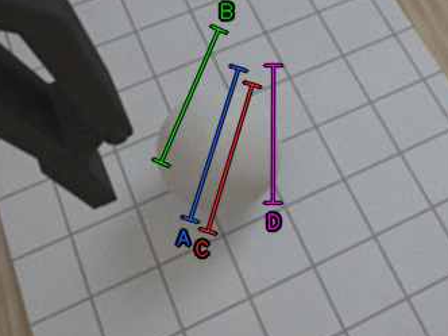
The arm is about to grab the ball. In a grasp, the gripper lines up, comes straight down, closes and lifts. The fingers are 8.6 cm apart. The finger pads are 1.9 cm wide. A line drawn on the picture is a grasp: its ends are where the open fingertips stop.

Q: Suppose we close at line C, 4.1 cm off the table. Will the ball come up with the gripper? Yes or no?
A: Yes
